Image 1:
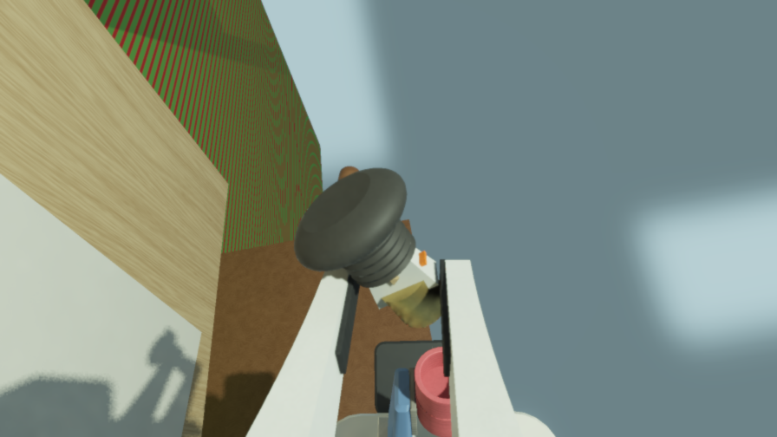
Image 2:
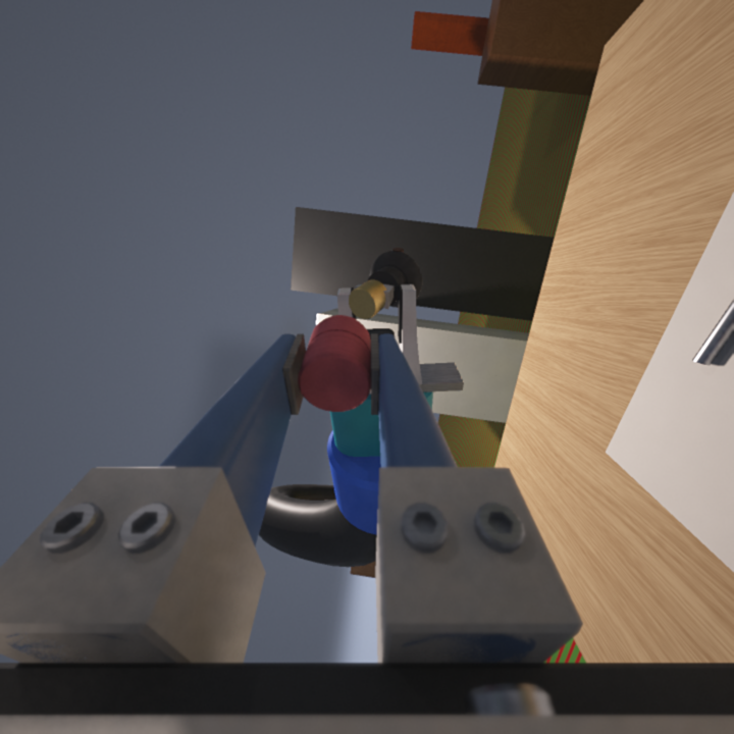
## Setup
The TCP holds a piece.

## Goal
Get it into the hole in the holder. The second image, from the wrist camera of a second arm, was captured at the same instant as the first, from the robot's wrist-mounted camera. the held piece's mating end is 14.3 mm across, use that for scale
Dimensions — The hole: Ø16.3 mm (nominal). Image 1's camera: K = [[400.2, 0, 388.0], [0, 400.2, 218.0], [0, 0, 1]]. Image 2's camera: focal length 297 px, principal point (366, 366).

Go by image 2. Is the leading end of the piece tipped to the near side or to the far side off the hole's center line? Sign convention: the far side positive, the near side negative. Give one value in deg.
+5
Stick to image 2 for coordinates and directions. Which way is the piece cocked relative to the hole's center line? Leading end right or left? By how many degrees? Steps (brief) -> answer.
Leading end at (361, 304)
30 mm back along its center line: (391, 283)
If it were straight, that would be at (362, 282)
The difference has a component of 27.8 px right
At about 1.95 px/mm, that's 27.8 / 1.95 = 14.3 mm
Its back end leans asin(14.3 / 30) = 28° that way, so its leading end points left
Final answer: 28° left
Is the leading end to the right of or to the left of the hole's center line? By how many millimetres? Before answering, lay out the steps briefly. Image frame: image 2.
Leading end at (361, 304), hole at (340, 342)
Gap along the axis ≈ 35.3 mm
Pushed straight in, it lands at (360, 344)
Its miss has a component of 19.4 px right
Scale that way ≈ 2.99 px/mm
Offset = 19.4 / 2.99 = 6.5 mm
Final answer: 6.5 mm right
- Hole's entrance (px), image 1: (445, 373)
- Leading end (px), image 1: (425, 305)
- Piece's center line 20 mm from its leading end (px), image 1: (384, 258)
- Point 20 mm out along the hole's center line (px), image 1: (447, 336)
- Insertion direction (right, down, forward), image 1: [0.06, 0.78, 0.62]
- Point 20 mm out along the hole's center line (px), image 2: (344, 317)
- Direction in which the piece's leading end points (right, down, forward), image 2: [-0.48, 0.51, -0.71]
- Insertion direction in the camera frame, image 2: [0.00, 0.55, -0.83]
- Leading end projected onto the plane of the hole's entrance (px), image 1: (425, 376)
